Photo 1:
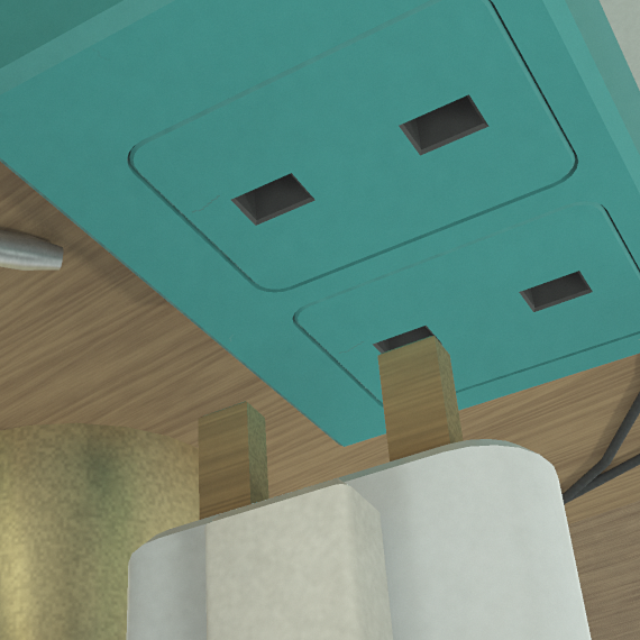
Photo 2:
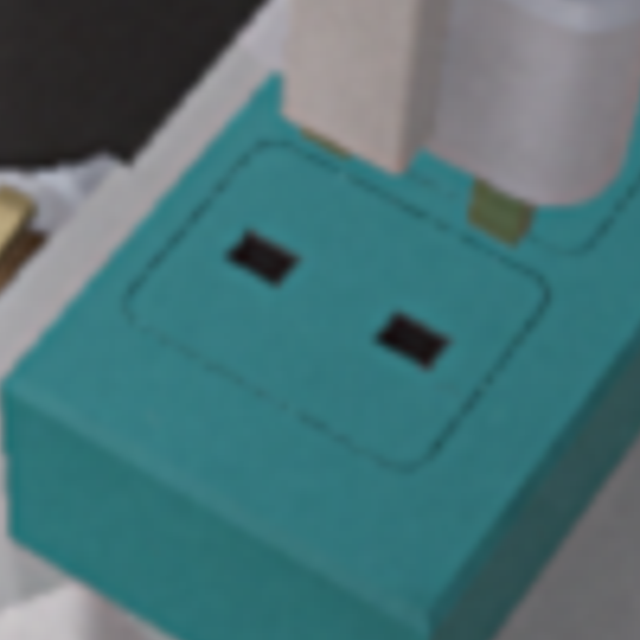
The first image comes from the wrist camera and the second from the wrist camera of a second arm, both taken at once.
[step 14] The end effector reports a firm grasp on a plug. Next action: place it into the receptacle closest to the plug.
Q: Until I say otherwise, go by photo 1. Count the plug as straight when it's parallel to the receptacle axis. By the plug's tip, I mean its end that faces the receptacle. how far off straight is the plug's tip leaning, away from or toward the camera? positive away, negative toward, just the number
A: +3°

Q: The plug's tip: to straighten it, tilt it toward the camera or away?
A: Toward, by 3°.

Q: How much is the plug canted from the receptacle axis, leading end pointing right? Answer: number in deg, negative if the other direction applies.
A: 1

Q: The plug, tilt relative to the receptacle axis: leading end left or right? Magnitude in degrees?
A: Right, 1°

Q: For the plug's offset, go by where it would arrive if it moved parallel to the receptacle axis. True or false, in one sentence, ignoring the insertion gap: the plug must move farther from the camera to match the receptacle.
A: False, it must not move farther from the camera.

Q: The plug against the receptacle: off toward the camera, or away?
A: away

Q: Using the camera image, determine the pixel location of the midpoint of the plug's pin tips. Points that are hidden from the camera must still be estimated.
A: (318, 384)

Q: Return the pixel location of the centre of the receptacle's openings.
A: (355, 164)

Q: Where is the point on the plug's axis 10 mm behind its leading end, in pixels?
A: (325, 464)

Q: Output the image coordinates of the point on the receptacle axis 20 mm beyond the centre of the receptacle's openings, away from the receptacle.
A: (375, 305)

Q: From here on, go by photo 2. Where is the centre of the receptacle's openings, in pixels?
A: (337, 298)

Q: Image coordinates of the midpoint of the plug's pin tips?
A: (415, 182)

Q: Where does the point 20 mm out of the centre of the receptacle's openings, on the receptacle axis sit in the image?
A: (351, 193)

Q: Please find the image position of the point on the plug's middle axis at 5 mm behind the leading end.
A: (418, 154)

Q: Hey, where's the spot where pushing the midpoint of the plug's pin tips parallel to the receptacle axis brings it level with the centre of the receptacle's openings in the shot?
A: (390, 326)

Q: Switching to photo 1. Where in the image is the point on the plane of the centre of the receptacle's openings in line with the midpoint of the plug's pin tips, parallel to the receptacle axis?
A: (297, 190)

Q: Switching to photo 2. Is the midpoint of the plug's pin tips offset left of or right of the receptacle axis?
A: Right

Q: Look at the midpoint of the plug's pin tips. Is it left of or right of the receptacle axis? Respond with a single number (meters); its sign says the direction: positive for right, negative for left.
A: 0.0071
